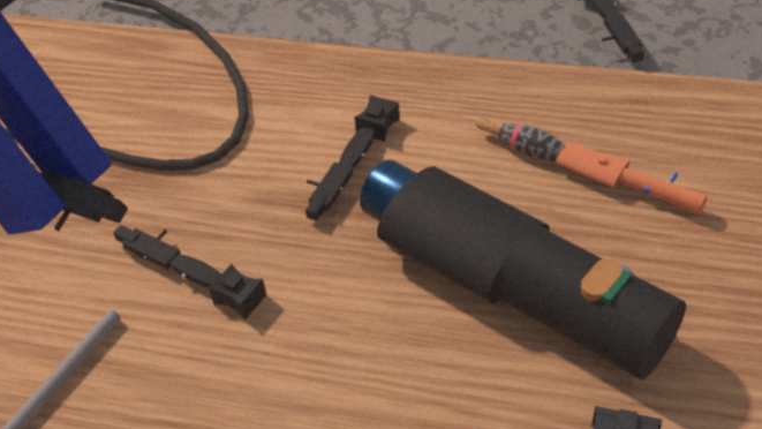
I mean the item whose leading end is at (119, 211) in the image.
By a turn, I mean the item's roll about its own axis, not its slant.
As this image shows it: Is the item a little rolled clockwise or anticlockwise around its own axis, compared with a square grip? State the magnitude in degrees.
21° anticlockwise
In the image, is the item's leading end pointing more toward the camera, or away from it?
toward
